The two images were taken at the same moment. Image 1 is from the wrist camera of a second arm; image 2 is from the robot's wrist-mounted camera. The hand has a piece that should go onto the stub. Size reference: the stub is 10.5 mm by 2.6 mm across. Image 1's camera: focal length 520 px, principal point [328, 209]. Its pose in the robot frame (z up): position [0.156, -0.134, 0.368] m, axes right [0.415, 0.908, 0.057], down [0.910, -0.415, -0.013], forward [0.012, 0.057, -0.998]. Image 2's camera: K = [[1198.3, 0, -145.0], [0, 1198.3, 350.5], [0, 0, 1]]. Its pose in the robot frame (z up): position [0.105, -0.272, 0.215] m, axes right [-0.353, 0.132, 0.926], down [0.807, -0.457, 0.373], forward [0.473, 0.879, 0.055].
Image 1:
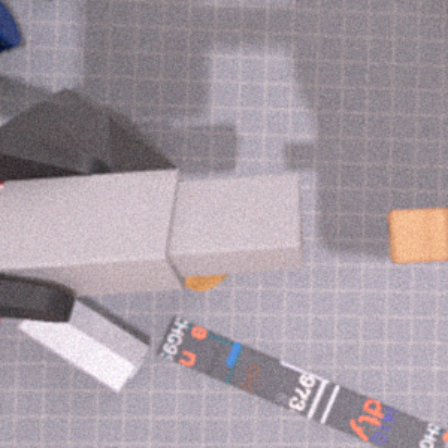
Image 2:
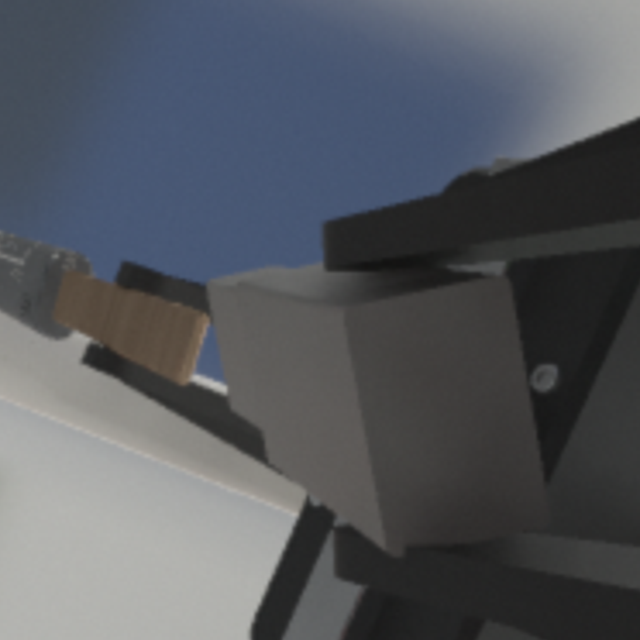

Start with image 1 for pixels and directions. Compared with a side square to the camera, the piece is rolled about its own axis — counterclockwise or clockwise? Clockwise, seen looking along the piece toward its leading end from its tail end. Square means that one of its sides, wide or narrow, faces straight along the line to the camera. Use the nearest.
Counterclockwise
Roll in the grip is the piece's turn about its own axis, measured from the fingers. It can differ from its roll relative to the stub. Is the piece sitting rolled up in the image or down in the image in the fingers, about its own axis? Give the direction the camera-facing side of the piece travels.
Up
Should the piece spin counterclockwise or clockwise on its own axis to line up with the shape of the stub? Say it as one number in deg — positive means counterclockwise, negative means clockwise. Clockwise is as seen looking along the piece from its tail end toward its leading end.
-27.7
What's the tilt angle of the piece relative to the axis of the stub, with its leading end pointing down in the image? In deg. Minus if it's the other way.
-1.2
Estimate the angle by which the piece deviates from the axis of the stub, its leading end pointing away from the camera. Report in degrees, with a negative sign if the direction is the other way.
-8.7
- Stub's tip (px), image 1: [389, 236]
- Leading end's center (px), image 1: [301, 220]
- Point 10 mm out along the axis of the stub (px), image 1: [339, 239]
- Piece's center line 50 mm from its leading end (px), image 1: [42, 238]
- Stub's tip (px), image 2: [192, 349]
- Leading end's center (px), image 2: [253, 338]
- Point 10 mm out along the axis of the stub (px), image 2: [220, 360]
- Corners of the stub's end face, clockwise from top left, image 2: [197, 316], [206, 318], [187, 381], [178, 379]
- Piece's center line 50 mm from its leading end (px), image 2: [412, 404]
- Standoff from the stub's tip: 17 mm
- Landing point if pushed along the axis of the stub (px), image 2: [202, 321]
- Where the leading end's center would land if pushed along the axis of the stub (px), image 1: [388, 216]
